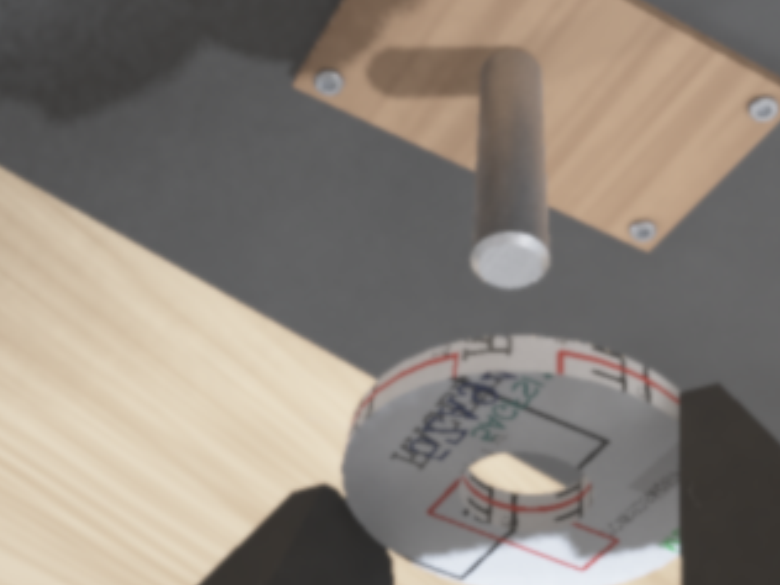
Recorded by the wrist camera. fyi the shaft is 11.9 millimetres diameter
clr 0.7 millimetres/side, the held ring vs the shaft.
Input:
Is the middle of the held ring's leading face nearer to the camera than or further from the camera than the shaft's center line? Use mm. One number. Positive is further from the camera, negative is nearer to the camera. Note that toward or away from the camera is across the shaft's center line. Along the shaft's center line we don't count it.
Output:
-18.3
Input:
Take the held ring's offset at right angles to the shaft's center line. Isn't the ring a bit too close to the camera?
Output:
Yes
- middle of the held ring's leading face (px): (527, 455)
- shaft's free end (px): (510, 266)
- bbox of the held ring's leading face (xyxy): [349, 333, 709, 554]
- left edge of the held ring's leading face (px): (350, 447)
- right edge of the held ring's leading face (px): (709, 463)
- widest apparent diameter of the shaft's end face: 64 px
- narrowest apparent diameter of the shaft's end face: 44 px
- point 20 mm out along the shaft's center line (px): (509, 382)
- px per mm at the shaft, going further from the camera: 4.6
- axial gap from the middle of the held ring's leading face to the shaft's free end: 41.8 mm
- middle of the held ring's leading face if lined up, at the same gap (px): (508, 549)
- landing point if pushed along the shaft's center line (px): (524, 175)
